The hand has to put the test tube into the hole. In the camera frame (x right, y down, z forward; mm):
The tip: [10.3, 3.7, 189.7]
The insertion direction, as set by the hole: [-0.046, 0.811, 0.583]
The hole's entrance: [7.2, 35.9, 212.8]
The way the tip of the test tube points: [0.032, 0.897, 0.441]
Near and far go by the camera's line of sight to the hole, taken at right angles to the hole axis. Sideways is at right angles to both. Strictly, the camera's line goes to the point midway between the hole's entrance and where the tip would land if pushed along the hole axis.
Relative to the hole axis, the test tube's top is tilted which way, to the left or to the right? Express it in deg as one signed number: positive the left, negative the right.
+5
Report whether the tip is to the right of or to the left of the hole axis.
right
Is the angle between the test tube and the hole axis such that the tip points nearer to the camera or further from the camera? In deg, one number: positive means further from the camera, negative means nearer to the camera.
-9
